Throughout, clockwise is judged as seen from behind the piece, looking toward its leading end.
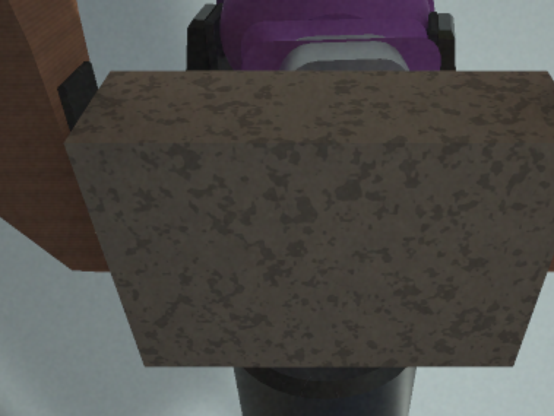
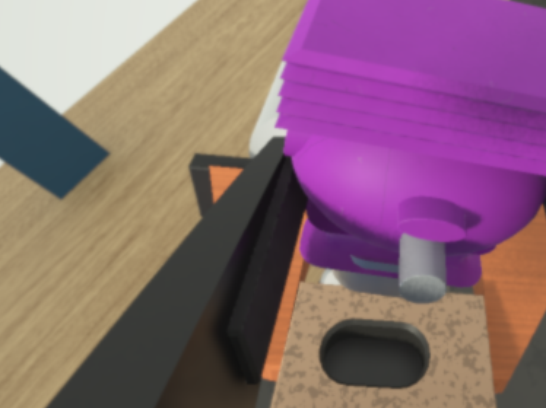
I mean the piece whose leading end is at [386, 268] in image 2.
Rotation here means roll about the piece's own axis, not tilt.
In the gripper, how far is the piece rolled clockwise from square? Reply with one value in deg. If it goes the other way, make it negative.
-1
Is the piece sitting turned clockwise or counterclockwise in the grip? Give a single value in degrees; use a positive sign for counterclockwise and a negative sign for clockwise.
1
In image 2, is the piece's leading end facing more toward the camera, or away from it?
away
